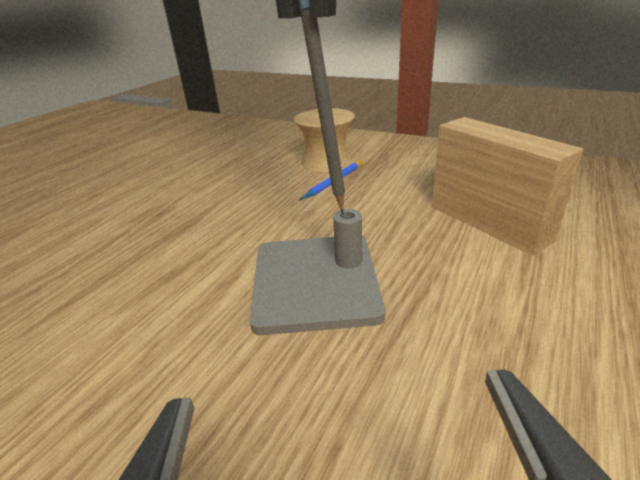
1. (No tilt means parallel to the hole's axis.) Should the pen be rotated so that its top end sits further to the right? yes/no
yes
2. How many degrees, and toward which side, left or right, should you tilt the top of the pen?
6.7 degrees, right
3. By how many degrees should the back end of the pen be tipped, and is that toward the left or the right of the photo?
6.7°, toward the right.
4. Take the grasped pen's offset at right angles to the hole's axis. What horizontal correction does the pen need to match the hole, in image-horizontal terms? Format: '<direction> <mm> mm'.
right 3 mm
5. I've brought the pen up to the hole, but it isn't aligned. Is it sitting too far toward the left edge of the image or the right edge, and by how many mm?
The left edge, 3 mm
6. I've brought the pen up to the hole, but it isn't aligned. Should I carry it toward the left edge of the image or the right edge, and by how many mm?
The right edge, 3 mm
